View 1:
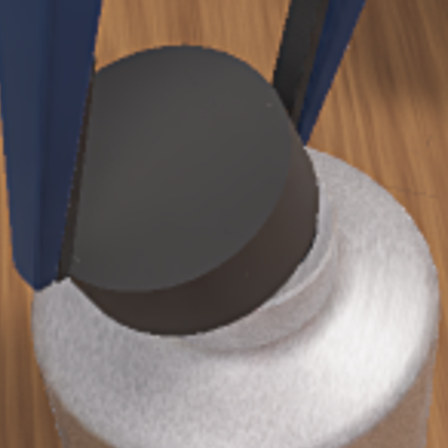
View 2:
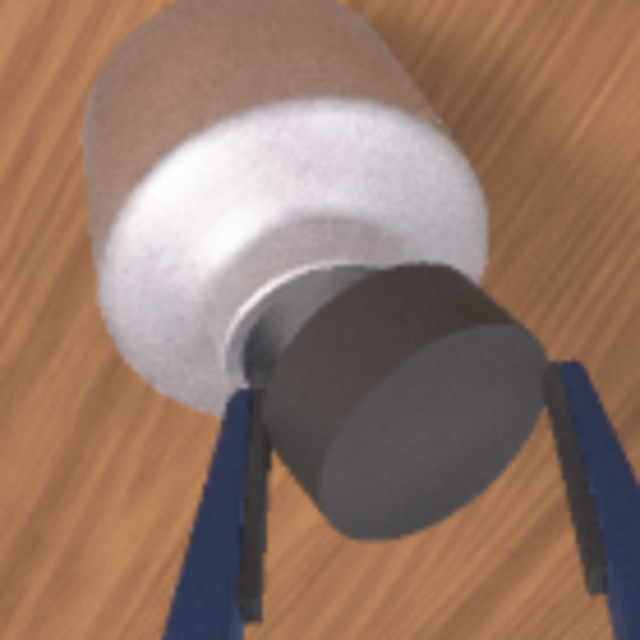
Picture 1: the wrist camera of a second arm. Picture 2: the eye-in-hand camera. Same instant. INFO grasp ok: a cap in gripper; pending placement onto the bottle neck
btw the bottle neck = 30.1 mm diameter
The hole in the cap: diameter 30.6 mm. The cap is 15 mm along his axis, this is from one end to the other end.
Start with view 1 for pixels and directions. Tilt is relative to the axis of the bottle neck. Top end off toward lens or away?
toward
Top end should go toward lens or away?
away
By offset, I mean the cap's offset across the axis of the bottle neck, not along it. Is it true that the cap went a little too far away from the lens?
No
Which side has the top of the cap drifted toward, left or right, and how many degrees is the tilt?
Left, 15°
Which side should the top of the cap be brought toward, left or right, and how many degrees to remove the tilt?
Right, 15°
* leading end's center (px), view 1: (191, 215)
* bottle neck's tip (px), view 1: (229, 221)
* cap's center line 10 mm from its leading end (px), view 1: (167, 181)
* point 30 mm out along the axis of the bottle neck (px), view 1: (216, 76)
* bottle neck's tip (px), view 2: (330, 350)
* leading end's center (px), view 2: (377, 371)
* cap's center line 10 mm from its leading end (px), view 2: (419, 416)
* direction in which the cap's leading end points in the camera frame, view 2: [-0.50, -0.45, 0.74]
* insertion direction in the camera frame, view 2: [-0.23, -0.49, 0.84]
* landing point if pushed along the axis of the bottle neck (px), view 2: (367, 348)
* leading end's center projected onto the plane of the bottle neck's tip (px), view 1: (194, 237)
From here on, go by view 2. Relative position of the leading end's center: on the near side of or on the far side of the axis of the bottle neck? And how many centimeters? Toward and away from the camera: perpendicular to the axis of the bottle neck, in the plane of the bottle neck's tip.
far side, 0.23 cm
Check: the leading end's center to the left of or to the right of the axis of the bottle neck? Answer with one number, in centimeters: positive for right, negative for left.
+0.49
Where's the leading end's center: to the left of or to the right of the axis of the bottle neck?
right
